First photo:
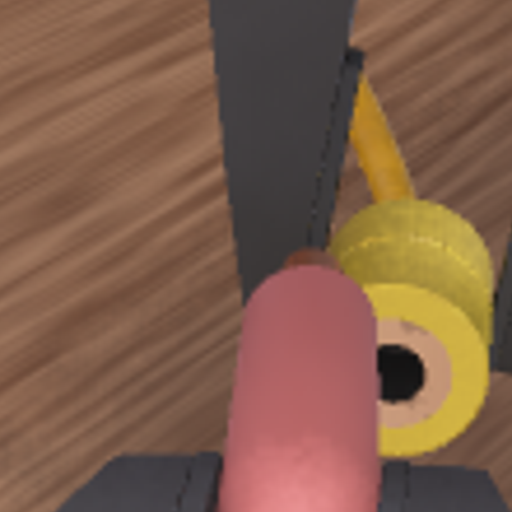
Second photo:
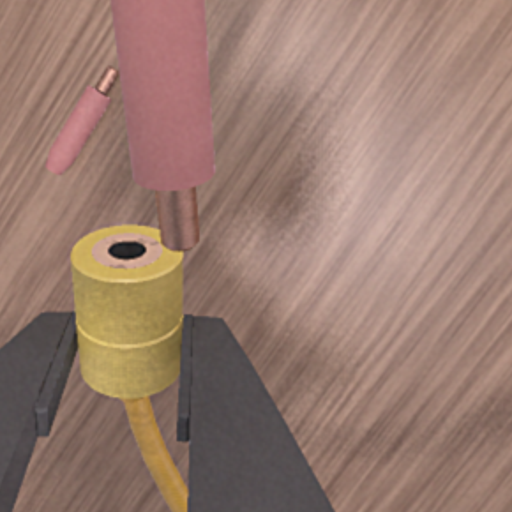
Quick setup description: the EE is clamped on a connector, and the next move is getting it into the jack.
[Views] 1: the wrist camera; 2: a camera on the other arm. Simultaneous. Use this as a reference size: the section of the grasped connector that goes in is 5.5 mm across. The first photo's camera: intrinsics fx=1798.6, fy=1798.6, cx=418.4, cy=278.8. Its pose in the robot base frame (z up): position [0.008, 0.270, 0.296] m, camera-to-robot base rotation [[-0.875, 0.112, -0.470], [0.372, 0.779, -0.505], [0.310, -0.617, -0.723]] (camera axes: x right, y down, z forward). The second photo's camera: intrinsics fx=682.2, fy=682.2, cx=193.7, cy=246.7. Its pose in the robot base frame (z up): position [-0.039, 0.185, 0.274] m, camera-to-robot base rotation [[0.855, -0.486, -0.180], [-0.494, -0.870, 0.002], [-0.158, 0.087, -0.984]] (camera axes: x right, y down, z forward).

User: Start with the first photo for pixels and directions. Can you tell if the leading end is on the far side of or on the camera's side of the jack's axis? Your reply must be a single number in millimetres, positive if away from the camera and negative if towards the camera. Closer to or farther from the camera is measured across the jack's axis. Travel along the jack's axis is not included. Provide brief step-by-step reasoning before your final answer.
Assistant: The first photo: leading end at (312, 273), jack at (392, 373)
The second photo: leading end at (180, 245), jack at (127, 250)
Let g be the gap along the axis, d the offset away from the first photo's camera, and s the offset to the right in the first photo
s ≈ -9.0 mm
In the first photo it looks -7.5 mm out along the axis: 0.44 g + 0.9 d + 0.05 s = -7.5
In the second photo it looks 0.5 mm out along the axis: 0.86 g + 0.5 d + 0.06 s = 0.5
Solving: g = 8.1 mm, d = -11.8 mm
Final answer: -11.8
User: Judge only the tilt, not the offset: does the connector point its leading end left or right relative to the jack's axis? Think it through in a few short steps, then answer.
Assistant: Leading end at (312, 273)
30 mm back along its center line: (303, 439)
If it were straight, that would be at (267, 433)
The difference has a component of 36.9 px right
At about 13.95 px/mm, that's 36.9 / 13.95 = 2.6 mm
Its tail end leans asin(2.6 / 30) = 5° that way, so its leading end points left
Final answer: Left
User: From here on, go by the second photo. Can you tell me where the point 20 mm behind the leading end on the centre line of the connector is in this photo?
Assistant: (167, 107)
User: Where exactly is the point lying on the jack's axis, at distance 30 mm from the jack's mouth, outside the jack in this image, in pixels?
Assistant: (120, 63)
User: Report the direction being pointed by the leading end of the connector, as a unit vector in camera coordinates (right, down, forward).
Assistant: [0.07, 0.86, 0.50]
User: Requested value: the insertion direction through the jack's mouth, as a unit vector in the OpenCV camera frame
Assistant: [-0.02, 0.87, 0.50]
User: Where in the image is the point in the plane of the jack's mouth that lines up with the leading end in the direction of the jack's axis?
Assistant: (180, 292)
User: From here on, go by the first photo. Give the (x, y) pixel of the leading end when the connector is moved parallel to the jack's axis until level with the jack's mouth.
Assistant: (322, 240)
